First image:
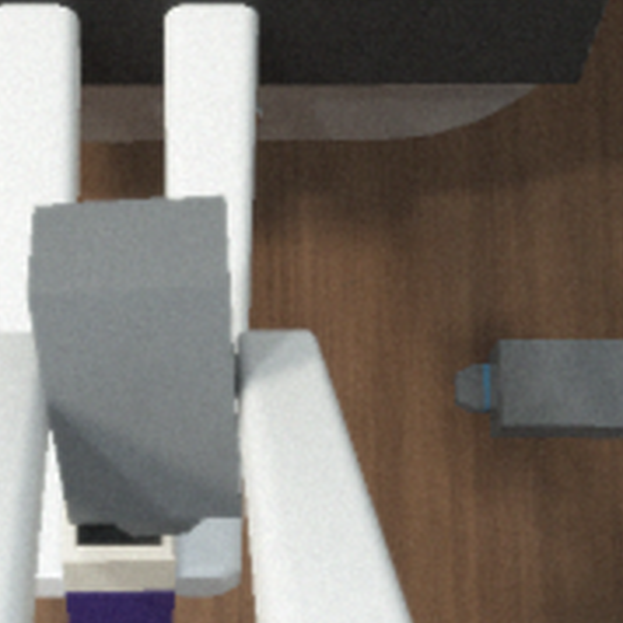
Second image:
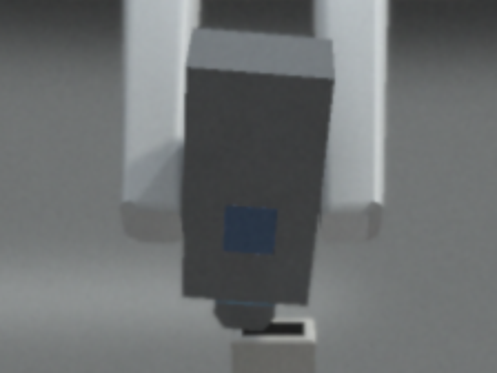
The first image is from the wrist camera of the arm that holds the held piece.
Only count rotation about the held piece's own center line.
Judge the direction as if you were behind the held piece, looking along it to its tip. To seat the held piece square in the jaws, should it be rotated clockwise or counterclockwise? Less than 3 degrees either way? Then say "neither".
neither
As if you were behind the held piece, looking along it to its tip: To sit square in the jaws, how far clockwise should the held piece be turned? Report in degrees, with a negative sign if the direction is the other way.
-1
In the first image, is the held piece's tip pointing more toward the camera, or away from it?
away
